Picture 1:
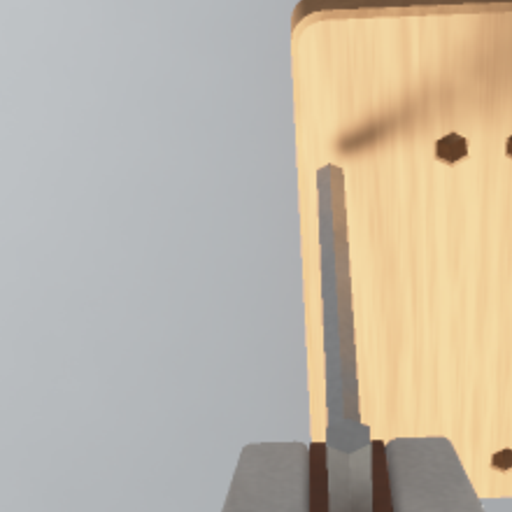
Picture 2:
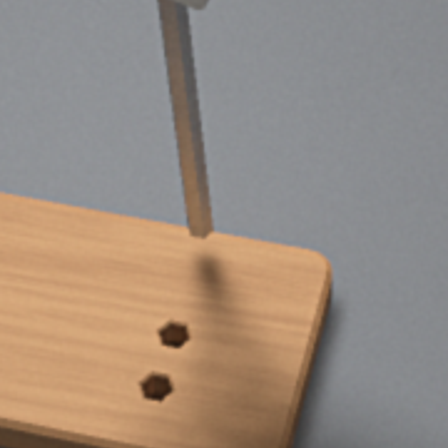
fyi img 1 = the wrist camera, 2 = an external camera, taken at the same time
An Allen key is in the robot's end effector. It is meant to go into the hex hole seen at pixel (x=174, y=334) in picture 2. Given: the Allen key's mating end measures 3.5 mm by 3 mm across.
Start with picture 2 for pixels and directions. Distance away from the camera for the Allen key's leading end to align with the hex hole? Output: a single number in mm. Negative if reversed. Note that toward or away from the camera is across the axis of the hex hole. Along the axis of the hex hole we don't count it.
-13.4
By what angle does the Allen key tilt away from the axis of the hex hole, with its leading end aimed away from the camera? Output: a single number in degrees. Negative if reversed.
-1
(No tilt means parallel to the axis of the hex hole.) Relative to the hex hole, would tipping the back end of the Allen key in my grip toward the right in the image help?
Yes
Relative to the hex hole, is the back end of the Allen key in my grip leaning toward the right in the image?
No
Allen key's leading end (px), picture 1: (330, 174)
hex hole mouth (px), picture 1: (452, 149)
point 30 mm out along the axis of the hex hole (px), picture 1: (481, 309)
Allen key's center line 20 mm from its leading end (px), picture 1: (336, 286)
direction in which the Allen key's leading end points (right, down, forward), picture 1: [-0.02, -0.63, 0.77]
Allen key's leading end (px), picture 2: (200, 229)
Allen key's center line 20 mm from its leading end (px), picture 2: (188, 127)
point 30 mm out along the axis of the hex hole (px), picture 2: (159, 184)
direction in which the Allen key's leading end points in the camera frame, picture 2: [0.02, 0.64, 0.77]
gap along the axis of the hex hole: 4.1 mm
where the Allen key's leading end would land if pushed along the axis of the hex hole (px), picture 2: (202, 248)
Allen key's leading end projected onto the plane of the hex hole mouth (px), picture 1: (329, 155)
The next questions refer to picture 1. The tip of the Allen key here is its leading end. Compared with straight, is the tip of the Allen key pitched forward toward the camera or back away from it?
The tip is pitched forward toward the camera.
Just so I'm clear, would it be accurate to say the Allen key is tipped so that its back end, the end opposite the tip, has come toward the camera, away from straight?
No
